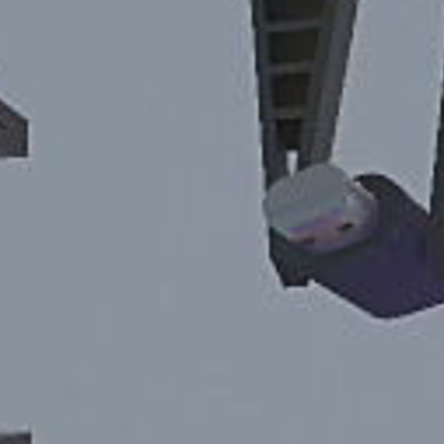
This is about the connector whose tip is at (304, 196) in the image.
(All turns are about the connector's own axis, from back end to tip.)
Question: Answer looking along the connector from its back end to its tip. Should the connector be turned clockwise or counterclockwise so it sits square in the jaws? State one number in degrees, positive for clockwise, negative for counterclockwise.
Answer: -16
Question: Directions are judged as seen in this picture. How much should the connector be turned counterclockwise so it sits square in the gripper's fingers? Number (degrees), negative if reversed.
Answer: -16
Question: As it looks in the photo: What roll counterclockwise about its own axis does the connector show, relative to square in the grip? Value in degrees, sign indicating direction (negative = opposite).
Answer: 16
